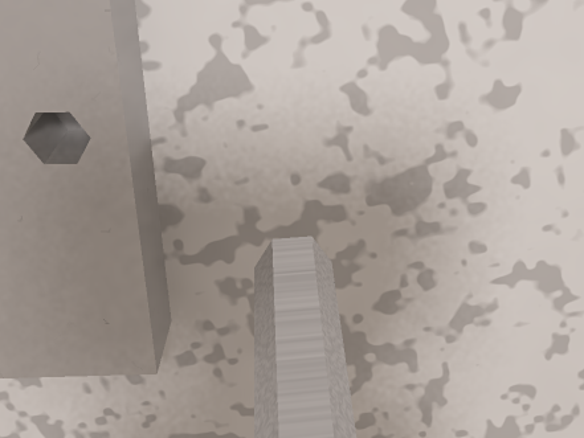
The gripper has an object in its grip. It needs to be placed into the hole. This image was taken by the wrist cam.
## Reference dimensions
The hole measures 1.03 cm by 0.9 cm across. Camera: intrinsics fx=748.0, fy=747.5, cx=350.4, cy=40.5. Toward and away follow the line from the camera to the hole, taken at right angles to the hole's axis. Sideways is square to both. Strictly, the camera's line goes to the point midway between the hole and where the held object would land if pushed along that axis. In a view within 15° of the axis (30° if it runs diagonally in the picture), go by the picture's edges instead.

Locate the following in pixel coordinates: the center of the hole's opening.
x=56, y=138
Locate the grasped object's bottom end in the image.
x=292, y=261
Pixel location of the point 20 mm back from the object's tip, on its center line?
x=302, y=393
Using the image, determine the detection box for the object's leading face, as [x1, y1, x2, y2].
[261, 237, 323, 285]
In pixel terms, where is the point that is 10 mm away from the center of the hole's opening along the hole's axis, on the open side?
x=33, y=172
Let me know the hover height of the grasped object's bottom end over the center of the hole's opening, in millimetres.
25 mm
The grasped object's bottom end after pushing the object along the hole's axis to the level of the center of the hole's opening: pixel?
x=299, y=159
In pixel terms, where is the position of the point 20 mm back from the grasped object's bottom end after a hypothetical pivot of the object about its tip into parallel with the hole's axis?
x=284, y=387
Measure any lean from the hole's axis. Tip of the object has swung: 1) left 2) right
1
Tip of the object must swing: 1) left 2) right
2
